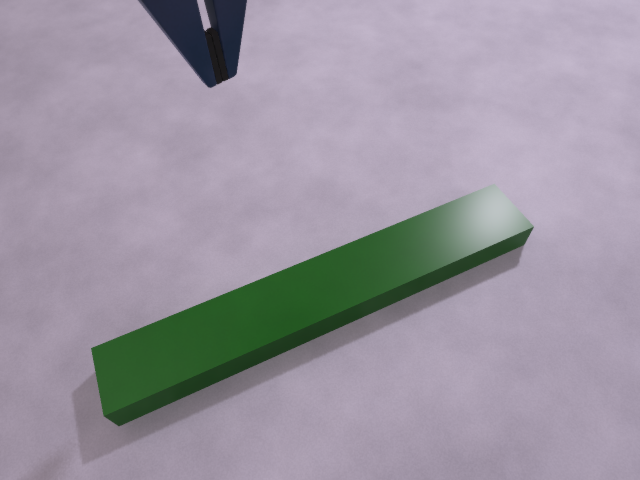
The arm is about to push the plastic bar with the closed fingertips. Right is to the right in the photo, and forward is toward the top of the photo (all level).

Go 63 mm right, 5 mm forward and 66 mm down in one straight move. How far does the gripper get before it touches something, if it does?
All the way
